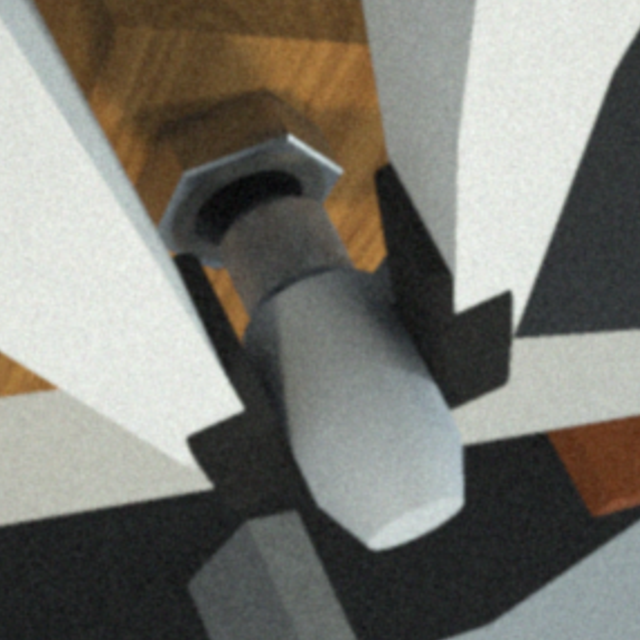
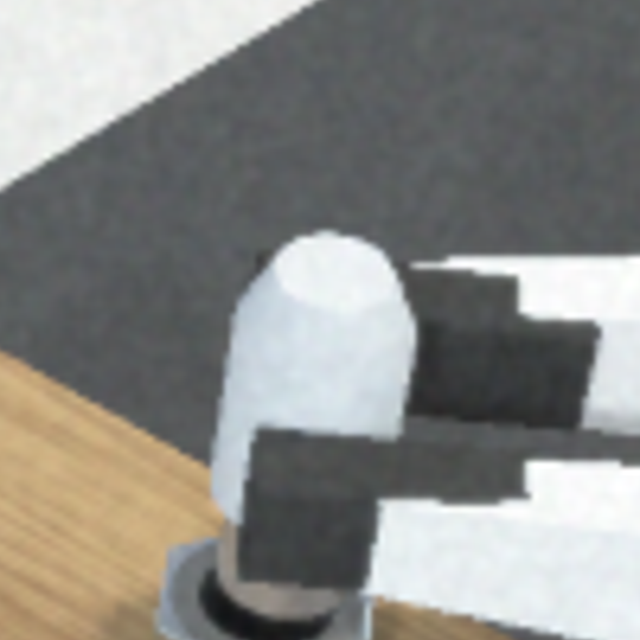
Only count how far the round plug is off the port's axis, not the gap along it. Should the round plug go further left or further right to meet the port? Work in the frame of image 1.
left
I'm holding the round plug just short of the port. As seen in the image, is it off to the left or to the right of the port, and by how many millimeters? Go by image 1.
To the right, 1.2 mm
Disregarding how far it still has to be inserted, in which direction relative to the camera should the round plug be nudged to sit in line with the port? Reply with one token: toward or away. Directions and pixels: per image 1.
away
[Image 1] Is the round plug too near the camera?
Yes
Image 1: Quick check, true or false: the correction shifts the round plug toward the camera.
False
